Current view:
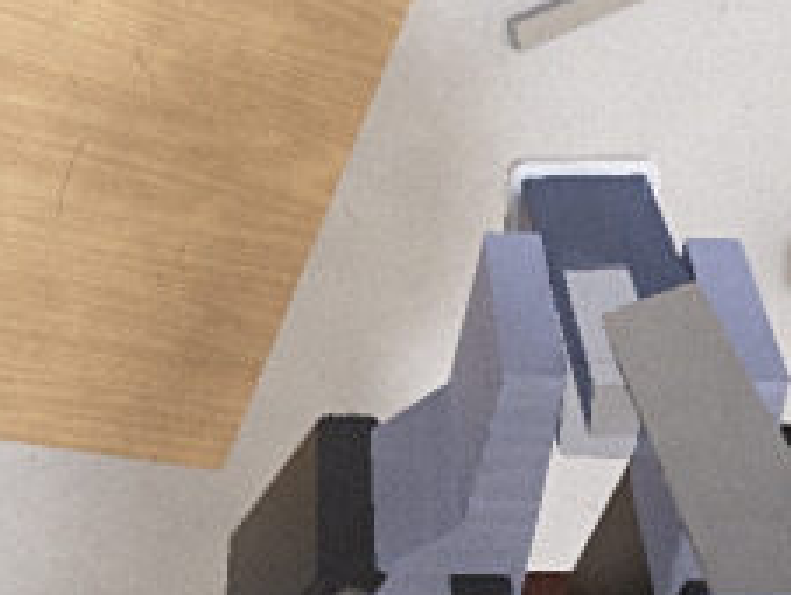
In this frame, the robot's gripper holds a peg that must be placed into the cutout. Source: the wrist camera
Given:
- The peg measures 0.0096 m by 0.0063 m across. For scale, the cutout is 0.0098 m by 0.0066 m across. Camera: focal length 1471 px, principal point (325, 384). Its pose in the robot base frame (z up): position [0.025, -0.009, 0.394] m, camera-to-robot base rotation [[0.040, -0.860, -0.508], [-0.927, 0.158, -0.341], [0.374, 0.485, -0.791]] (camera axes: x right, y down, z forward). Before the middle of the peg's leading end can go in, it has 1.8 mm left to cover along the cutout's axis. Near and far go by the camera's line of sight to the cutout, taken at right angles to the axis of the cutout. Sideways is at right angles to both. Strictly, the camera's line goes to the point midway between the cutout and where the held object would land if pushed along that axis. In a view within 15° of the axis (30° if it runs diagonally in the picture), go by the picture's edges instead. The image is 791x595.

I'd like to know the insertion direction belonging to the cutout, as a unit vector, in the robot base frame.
[0.07, -0.37, -0.93]
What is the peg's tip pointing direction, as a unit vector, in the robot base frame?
[0.02, -0.33, -0.94]
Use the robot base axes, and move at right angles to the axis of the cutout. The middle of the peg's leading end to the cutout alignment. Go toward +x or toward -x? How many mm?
11.8 mm -x
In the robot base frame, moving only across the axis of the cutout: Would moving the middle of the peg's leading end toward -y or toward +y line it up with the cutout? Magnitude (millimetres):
1.0 mm -y
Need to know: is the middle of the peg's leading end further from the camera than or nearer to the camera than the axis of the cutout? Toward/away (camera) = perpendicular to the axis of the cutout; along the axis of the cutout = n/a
nearer
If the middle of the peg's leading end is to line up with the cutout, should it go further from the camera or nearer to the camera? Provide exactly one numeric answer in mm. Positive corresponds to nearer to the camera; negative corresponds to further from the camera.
-11.1
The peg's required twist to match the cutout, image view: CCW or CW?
CW
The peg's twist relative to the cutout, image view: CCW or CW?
CCW
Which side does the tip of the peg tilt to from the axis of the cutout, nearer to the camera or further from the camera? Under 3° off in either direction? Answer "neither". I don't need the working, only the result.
neither
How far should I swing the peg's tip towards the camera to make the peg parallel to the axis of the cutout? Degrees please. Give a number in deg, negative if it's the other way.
1
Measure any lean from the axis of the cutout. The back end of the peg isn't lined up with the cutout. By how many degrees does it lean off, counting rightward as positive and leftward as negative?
+3°
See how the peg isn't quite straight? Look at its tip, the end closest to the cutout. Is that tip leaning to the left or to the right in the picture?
Left
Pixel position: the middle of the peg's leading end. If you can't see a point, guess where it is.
(654, 320)
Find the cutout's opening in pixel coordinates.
(639, 410)
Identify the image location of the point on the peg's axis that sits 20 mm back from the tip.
(710, 436)
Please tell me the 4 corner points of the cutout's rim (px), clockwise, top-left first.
(593, 384), (692, 382), (684, 435), (588, 436)
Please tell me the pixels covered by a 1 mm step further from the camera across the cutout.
7.9
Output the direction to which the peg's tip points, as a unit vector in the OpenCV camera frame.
[-0.05, -0.53, 0.85]
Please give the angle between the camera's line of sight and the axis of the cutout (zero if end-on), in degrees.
37
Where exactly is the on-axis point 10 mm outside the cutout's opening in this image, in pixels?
(658, 470)
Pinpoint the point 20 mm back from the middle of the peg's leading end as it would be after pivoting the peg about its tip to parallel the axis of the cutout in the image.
(698, 444)
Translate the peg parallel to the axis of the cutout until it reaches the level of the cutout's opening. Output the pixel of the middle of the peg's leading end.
(651, 310)
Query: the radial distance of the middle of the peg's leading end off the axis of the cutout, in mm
11.9
